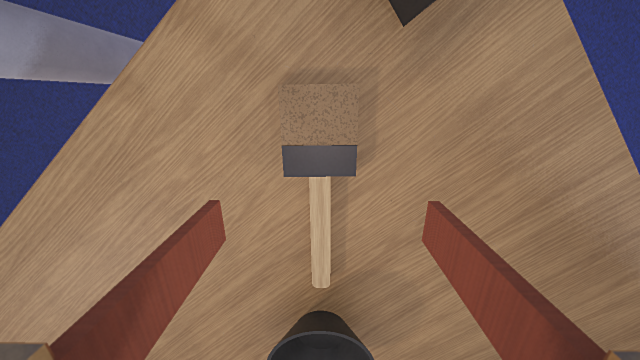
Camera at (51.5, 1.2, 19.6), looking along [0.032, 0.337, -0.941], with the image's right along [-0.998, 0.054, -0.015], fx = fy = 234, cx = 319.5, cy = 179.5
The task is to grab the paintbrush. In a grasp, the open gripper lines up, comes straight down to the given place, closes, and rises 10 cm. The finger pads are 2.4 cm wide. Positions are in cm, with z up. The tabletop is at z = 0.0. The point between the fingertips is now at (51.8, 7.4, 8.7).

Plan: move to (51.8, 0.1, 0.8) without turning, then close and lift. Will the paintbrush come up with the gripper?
Yes.

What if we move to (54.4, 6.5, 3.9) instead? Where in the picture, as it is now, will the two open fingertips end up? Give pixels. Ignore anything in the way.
(212, 176) and (361, 177)

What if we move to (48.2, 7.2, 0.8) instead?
(303, 169) and (430, 169)

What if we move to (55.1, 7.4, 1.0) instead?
(221, 176) and (346, 176)

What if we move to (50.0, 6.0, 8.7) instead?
(253, 194) and (464, 194)
